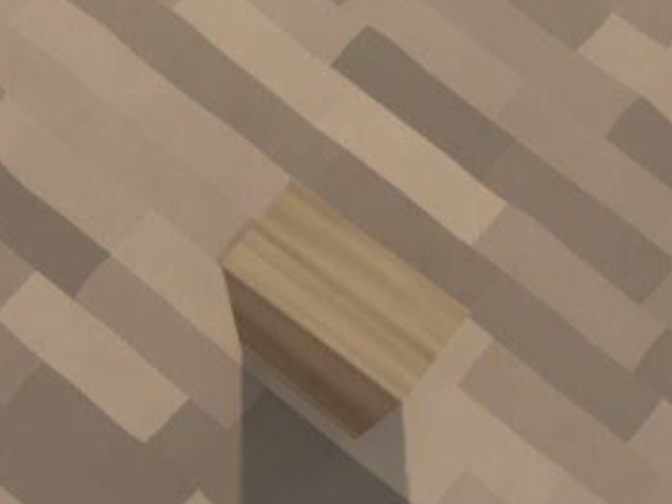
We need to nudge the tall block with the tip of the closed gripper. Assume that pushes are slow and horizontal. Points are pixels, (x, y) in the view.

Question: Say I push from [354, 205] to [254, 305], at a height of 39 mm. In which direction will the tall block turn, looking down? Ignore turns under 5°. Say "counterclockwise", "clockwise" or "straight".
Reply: counterclockwise
